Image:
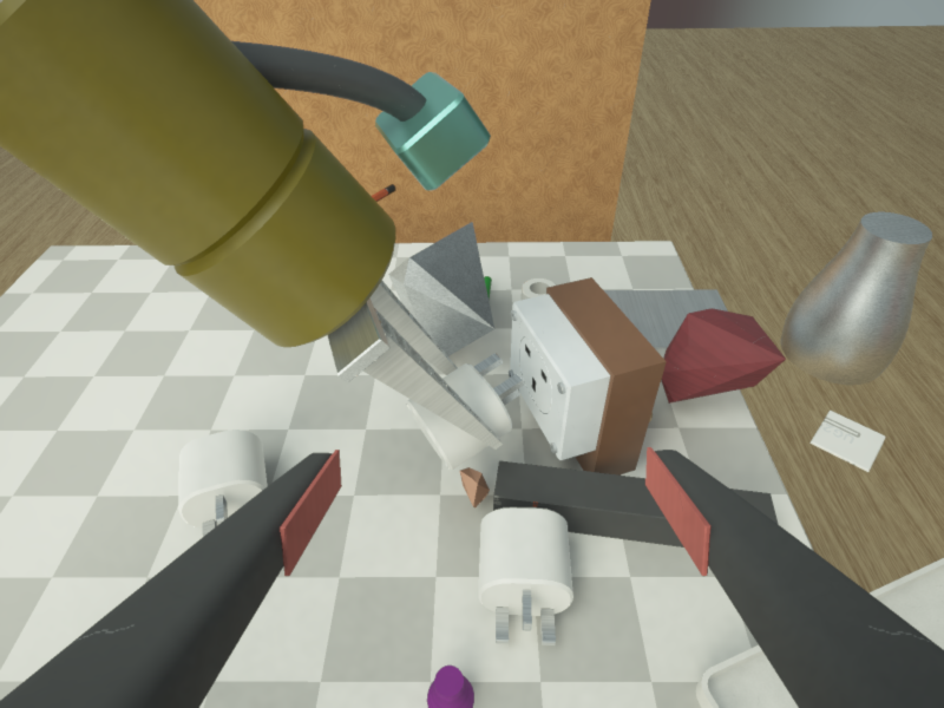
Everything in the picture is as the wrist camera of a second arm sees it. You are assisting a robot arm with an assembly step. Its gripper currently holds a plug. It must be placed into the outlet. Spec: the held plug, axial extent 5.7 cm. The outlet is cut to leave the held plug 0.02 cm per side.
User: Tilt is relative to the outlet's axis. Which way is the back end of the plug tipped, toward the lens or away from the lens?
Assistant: Away from the lens
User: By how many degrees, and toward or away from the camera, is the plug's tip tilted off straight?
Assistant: 4 degrees, toward the camera.
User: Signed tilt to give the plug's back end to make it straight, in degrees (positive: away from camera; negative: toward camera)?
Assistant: -4°
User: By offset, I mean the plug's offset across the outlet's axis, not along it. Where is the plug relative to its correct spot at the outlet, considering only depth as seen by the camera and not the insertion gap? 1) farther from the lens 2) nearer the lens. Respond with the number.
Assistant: 2
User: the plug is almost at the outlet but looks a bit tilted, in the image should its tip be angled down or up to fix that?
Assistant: its tip should be angled down.
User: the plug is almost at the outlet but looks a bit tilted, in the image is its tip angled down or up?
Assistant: its tip is angled up.
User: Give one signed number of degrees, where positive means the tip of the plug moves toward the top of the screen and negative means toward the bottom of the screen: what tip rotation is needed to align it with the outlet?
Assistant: -18
